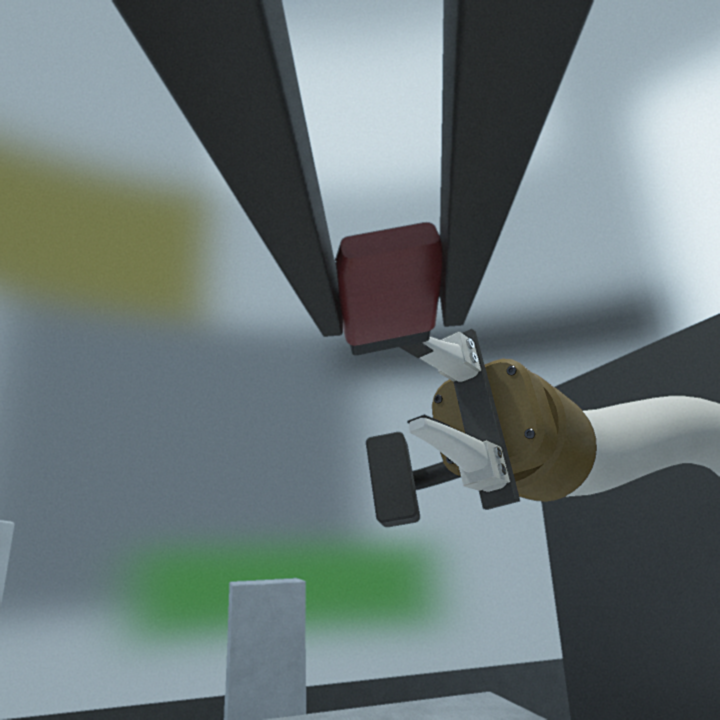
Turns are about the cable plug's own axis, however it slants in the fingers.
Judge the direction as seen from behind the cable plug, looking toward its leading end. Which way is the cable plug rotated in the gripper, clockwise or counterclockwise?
counterclockwise

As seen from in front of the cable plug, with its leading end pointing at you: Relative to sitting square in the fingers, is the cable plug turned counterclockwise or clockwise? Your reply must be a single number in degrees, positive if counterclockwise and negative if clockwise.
-11

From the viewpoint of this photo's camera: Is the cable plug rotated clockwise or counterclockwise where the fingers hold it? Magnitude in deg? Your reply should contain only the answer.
counterclockwise, 11°

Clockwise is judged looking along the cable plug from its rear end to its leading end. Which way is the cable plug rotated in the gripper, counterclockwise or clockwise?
counterclockwise
